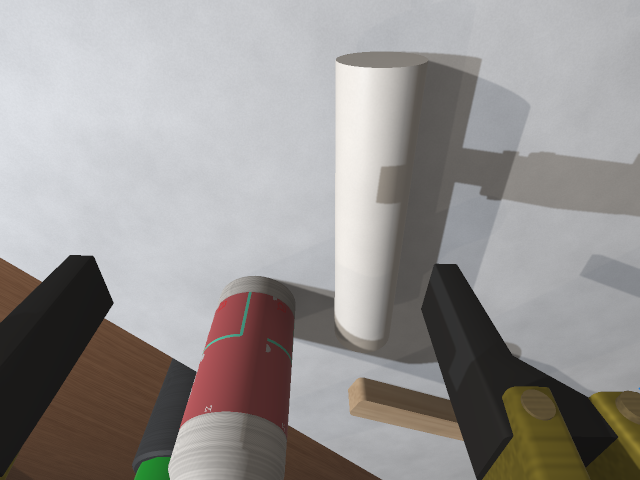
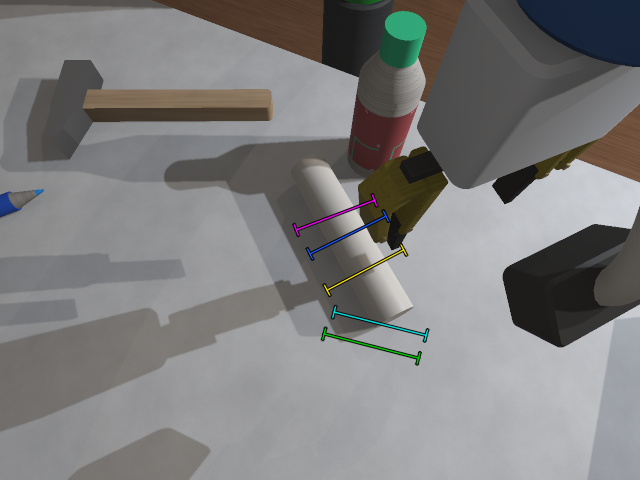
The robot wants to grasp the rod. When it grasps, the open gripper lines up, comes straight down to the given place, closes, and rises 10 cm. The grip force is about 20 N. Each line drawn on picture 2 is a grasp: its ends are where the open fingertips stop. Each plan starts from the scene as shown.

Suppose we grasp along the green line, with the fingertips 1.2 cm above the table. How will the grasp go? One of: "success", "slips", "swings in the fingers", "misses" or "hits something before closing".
misses

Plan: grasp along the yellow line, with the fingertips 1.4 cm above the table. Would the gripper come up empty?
No.

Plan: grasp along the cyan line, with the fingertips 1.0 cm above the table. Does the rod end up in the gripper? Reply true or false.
false
